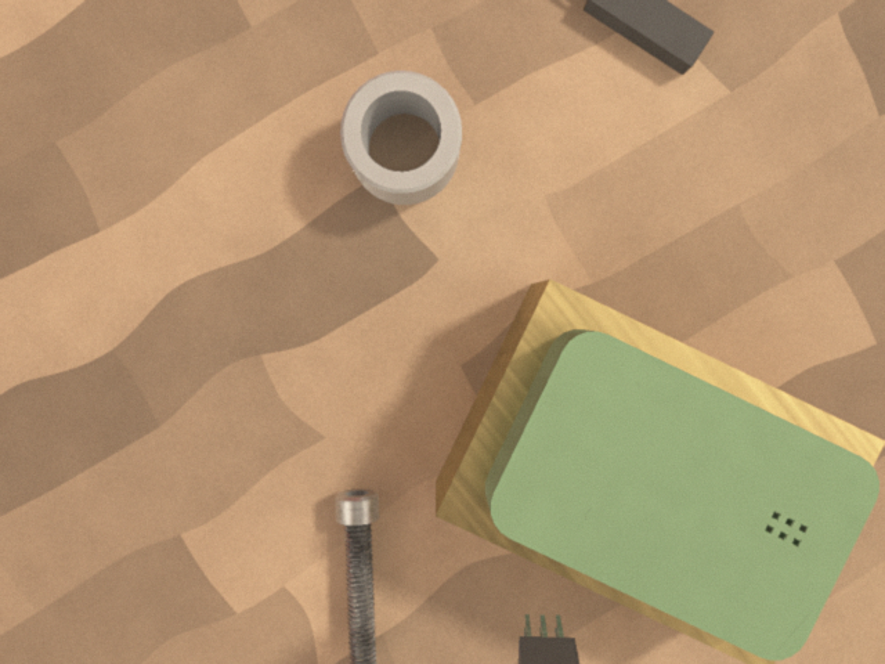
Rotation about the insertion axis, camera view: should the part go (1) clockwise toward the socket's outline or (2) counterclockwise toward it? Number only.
1
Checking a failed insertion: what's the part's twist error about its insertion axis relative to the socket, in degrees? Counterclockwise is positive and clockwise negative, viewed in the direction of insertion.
25°
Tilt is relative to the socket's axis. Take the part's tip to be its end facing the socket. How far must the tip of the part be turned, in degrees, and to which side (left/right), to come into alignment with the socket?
2 degrees, left
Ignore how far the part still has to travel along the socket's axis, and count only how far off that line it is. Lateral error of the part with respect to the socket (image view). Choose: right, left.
Left
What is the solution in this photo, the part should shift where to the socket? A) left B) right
B
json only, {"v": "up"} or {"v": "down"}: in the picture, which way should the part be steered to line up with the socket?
{"v": "up"}
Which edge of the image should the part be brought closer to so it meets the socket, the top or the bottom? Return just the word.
top
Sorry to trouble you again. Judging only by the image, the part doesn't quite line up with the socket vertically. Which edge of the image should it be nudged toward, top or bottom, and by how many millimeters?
Top, 15.0 mm
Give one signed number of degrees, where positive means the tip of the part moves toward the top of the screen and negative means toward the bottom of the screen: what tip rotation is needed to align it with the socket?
-16
